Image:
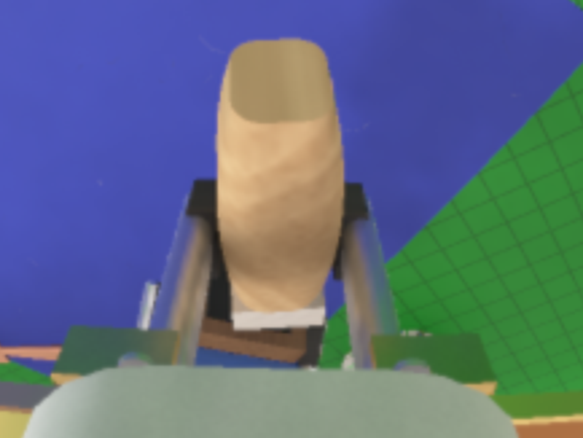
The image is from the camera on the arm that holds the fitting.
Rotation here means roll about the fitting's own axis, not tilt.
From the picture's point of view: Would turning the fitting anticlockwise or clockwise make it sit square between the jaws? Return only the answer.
Clockwise
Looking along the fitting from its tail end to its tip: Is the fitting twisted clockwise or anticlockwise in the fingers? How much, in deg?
5 degrees anticlockwise
